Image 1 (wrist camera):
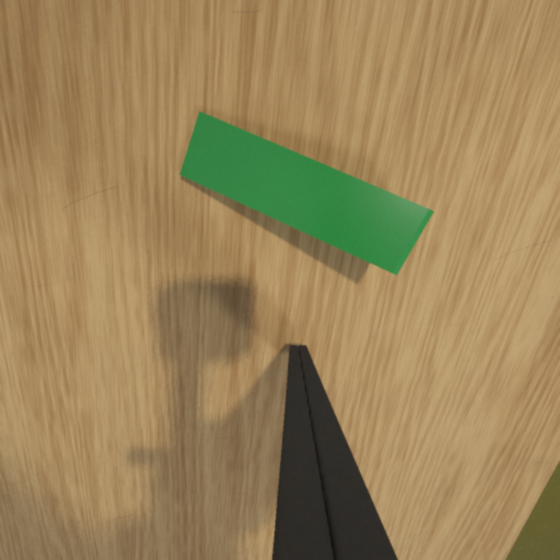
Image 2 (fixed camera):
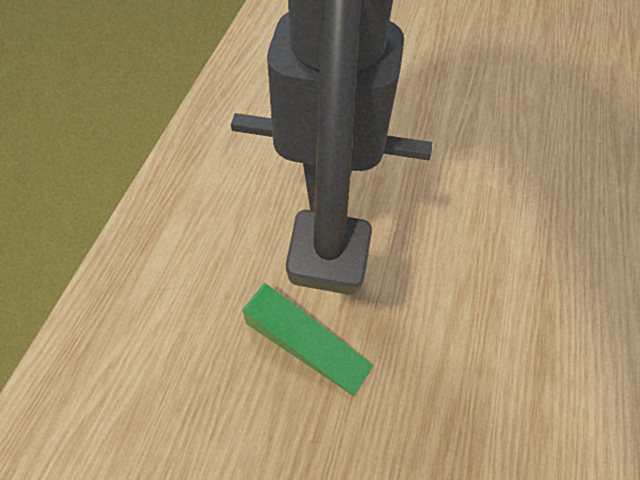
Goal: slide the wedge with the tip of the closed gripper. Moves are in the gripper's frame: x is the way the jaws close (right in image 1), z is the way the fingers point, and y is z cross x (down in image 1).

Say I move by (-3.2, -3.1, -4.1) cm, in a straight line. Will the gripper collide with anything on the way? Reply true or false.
false
